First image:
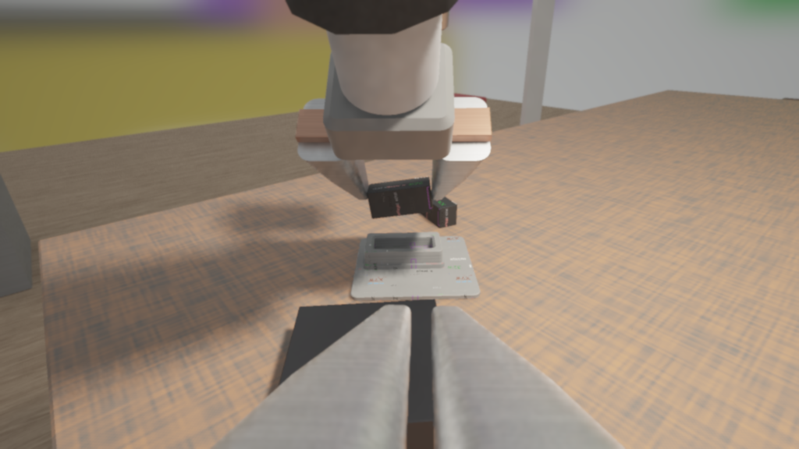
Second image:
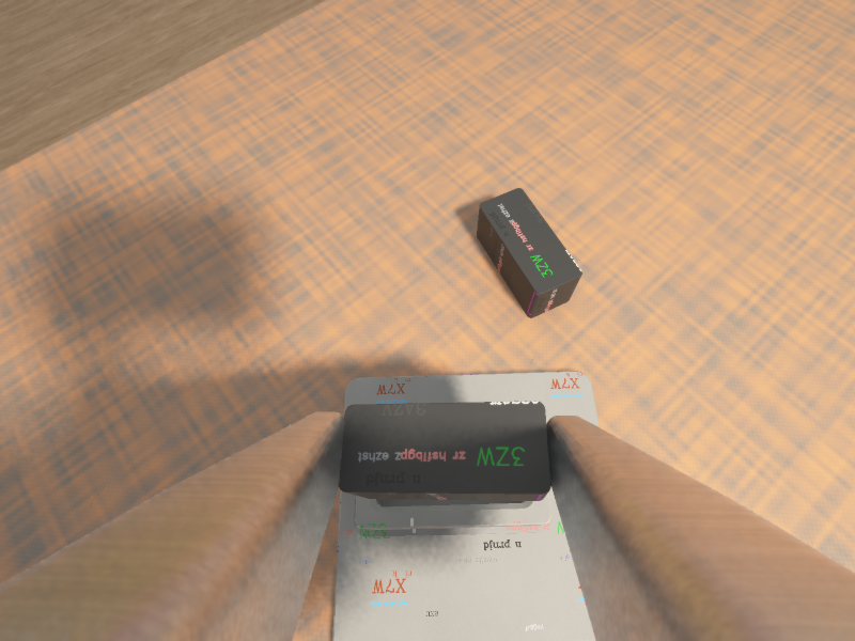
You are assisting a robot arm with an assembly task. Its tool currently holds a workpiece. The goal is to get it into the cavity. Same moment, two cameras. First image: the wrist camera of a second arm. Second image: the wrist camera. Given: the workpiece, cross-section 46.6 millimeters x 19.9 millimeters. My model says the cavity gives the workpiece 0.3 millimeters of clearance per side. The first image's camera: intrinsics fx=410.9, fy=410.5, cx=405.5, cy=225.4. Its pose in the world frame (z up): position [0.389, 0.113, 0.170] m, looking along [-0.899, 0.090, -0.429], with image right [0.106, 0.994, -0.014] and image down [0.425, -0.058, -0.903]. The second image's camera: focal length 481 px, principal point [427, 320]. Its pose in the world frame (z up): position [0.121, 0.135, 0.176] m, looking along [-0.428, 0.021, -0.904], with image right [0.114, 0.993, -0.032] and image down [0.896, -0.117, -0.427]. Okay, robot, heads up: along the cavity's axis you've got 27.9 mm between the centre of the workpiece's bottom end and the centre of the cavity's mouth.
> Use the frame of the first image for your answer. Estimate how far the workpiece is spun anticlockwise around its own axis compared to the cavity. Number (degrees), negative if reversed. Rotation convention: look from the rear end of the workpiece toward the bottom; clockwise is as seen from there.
-3
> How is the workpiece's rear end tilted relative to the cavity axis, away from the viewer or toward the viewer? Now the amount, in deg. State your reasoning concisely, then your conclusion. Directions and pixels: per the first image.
If it were straight, the workpiece would be seen about 67° from end-on
It's seen about 66° from end-on
Its rear end leans 67 - 66 = 1° toward the viewer, so its bottom points away from the viewer
Answer: 1° toward
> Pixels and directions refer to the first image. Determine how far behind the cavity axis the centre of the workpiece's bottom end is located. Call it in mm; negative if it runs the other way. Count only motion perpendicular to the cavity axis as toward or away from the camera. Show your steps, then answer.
Bottom at [402, 210], cavity at [403, 241]
Gap along the axis ≈ 27.9 mm
Pushed straight in, it lands at [403, 242]
Its miss has a component of 0.8 px toward the viewer
Scale that way ≈ 0.58 px/mm
Offset = 0.8 / 0.58 = 1.4 mm
Answer: -1.4
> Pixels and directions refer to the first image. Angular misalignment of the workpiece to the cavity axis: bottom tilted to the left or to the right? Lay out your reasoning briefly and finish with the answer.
Bottom at [402, 210]
20 mm back along its center line: [398, 185]
If it were straight, that would be at [402, 185]
The difference has a component of 3.5 px to the left
At about 1.34 px/mm, that's 3.5 / 1.34 = 2.6 mm
Its rear end leans asin(2.6 / 20) = 7° that way, so its bottom points to the right
Answer: Right
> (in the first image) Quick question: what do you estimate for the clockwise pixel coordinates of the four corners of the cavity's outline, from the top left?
[374, 236], [431, 235], [433, 247], [372, 248]
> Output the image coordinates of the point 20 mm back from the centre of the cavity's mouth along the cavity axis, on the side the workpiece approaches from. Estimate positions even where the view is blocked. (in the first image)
[402, 218]
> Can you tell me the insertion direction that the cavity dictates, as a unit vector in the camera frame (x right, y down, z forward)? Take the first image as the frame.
[0.01, 0.90, 0.43]
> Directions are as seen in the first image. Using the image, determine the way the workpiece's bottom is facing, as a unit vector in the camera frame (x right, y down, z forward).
[0.14, 0.89, 0.44]
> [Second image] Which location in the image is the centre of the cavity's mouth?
[450, 469]
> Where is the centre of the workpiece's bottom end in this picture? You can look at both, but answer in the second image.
[452, 459]
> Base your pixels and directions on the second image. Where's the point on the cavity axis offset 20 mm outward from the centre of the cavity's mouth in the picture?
[451, 459]
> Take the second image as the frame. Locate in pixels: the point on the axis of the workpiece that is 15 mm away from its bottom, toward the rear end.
[444, 450]
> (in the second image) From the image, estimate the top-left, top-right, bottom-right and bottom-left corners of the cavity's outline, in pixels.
[376, 439], [522, 435], [529, 502], [375, 506]
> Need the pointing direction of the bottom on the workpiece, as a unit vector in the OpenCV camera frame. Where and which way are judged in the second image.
[0.16, 0.41, 0.90]
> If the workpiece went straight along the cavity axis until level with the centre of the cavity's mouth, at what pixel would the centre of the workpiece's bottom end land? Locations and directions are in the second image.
[450, 474]
